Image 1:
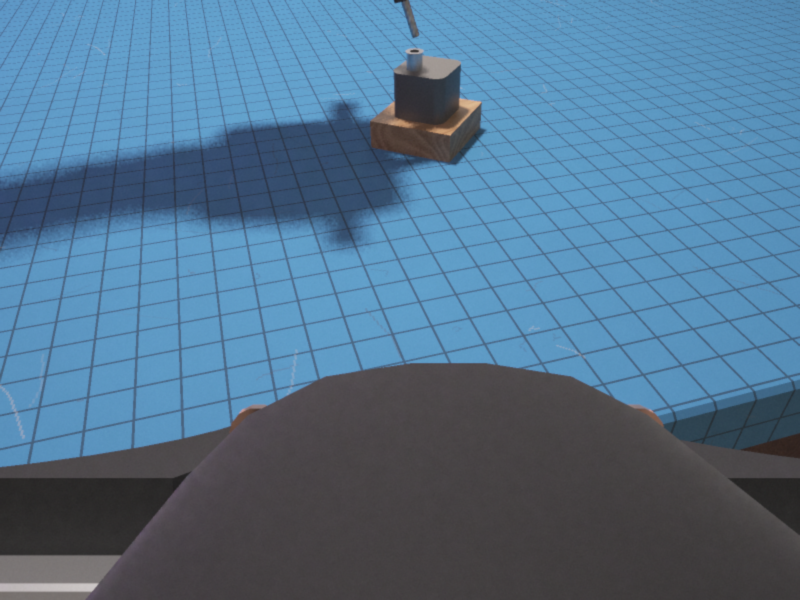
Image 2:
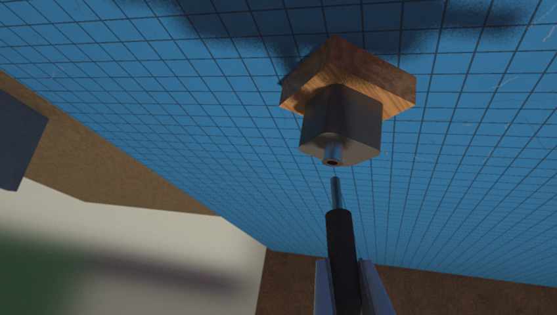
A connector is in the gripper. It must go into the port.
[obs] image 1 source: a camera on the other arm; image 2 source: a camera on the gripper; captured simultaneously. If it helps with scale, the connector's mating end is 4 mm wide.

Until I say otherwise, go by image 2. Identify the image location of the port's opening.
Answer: (332,162)

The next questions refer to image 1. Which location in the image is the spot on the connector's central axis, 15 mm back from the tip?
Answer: (406,5)

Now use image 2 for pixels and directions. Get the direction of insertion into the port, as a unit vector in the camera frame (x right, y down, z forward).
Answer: [0.16, -0.92, 0.37]

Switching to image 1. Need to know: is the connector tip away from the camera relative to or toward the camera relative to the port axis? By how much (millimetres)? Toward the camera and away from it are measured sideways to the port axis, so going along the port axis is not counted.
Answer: Away, 2.0 mm

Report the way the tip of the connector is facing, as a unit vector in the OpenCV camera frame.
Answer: [0.32, 0.81, 0.49]

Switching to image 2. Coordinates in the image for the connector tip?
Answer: (334,178)

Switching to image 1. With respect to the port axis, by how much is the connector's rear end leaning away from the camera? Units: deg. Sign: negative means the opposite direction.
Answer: 7

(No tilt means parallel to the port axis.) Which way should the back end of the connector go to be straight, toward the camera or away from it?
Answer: Toward the camera, by 7°.

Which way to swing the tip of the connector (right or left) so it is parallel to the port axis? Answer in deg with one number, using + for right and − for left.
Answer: -18

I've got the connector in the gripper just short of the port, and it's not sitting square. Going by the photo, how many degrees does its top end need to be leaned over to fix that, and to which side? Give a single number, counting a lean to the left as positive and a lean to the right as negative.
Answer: -18°

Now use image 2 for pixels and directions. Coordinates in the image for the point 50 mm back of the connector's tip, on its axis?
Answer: (346,298)

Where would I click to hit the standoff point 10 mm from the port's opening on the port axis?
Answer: (329,184)

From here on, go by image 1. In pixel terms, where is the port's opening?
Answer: (414,51)

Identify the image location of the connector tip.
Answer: (416,36)

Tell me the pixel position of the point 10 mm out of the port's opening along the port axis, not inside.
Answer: (414,30)

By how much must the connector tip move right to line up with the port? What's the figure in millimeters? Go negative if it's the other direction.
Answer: -0.8

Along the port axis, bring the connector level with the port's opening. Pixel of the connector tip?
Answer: (416,50)

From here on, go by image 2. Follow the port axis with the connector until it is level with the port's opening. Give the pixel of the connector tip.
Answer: (336,164)
